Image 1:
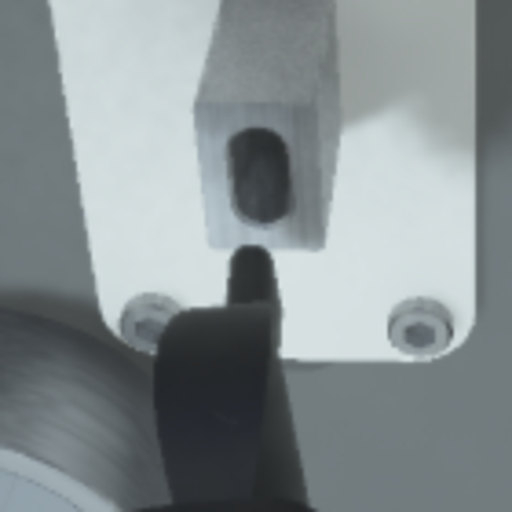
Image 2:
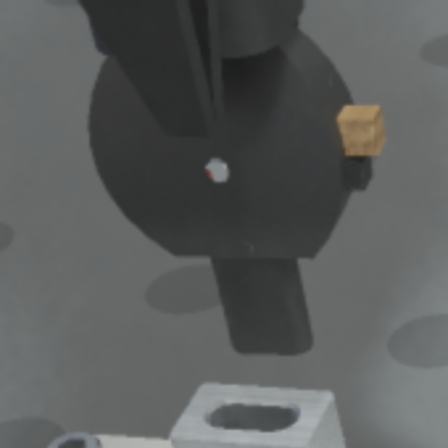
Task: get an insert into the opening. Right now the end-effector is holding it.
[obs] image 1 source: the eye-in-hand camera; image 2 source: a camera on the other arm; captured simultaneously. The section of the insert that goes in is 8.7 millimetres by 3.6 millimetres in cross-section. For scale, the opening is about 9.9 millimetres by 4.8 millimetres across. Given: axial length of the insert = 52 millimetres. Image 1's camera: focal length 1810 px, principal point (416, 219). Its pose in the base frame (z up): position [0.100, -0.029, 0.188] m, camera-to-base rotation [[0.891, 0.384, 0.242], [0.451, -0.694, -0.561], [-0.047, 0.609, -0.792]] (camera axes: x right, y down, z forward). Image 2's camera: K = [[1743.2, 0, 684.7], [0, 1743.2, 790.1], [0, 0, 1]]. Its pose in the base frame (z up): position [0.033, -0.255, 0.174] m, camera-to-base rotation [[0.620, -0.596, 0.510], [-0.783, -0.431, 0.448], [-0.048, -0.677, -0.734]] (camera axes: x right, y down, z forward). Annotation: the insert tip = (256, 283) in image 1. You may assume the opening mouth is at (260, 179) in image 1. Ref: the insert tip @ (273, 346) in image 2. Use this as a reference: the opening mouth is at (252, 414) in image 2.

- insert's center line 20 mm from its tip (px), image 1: (241, 459)
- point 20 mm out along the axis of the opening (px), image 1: (229, 337)
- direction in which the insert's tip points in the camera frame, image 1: [-0.02, -0.61, 0.79]
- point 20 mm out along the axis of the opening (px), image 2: (205, 245)
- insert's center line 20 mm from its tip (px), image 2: (231, 157)
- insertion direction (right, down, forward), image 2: [0.05, 0.68, 0.73]
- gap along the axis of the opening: 9 mm
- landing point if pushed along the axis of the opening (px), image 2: (291, 415)
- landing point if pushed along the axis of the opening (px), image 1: (268, 219)
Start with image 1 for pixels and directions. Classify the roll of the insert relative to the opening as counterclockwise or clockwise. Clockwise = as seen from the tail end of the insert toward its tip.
counterclockwise
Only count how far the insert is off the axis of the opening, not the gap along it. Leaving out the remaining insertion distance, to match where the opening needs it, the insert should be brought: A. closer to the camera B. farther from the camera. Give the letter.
A
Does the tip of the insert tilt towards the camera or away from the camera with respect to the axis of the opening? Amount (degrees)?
away, 1 degree
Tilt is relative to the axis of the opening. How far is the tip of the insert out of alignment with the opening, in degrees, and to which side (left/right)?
4 degrees, left
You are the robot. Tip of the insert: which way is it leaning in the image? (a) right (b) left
b
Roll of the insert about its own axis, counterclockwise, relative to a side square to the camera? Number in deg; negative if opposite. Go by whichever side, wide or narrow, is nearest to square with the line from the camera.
+13
